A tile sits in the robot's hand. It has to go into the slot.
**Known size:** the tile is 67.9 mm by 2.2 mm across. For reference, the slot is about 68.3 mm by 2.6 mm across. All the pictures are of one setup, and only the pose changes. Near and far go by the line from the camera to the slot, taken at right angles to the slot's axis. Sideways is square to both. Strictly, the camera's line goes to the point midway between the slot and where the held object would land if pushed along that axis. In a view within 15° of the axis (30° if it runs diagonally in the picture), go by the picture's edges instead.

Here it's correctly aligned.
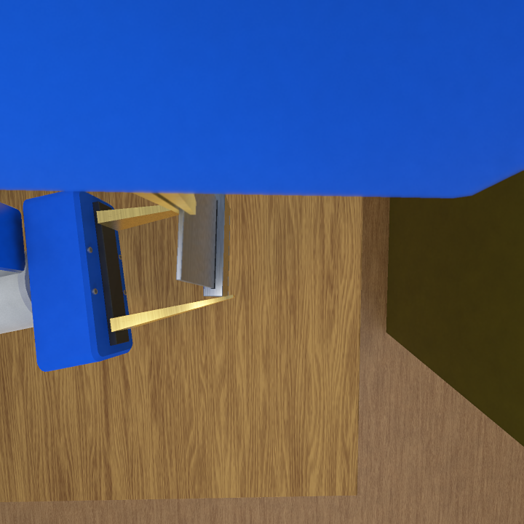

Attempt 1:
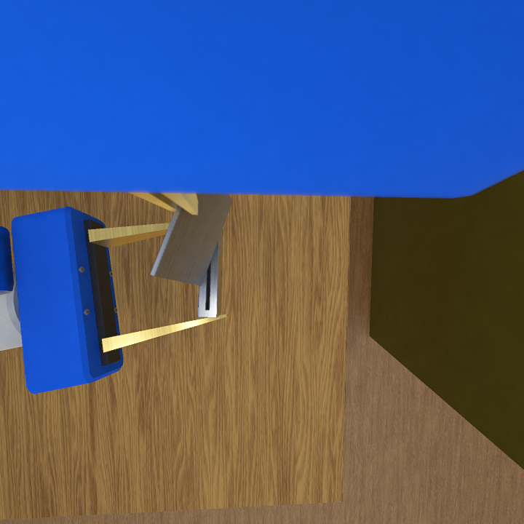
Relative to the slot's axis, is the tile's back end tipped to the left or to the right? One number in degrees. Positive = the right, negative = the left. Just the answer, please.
-4.1

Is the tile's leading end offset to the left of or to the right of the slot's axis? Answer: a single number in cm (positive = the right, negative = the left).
0.56

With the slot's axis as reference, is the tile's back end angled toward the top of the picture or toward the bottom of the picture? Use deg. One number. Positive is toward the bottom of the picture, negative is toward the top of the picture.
0.1

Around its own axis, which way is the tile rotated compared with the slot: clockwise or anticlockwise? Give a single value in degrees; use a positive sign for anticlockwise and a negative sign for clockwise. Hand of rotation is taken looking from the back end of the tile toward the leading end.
-18.5
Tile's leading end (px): (215,242)
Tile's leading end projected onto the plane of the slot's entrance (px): (216,244)

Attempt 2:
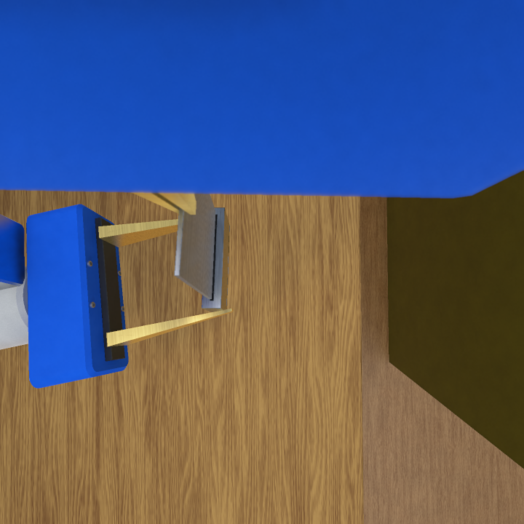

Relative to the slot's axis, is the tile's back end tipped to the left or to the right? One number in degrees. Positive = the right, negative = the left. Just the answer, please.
0.5

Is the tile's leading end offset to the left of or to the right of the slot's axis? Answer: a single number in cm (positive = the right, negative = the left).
0.00

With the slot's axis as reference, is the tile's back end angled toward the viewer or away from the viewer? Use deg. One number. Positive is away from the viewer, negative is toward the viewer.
-0.3

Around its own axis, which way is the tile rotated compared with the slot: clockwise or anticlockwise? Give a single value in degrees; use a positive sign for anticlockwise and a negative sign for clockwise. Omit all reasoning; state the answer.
0.0
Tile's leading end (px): (212,253)
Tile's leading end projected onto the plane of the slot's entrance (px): (213,255)

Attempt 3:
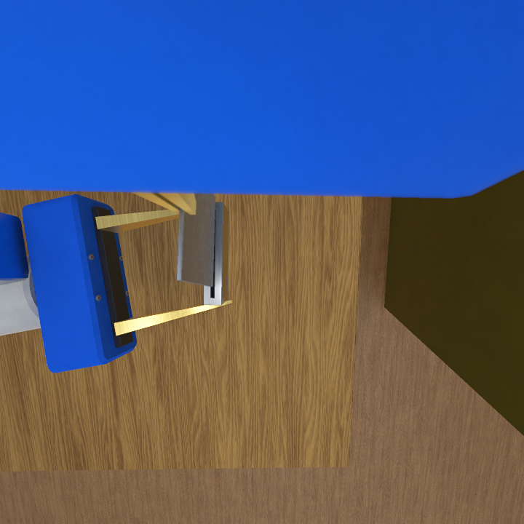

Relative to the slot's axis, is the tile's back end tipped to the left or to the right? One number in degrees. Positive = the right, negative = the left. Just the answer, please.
0.7

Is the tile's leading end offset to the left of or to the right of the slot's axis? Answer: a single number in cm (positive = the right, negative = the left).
0.07

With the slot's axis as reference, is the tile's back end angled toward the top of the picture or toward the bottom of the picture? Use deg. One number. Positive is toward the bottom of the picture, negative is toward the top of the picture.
-5.2

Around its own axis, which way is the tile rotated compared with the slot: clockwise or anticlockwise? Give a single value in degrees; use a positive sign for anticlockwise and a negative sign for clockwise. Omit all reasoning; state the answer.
0.0
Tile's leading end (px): (212,241)
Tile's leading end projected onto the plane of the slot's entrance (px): (214,242)
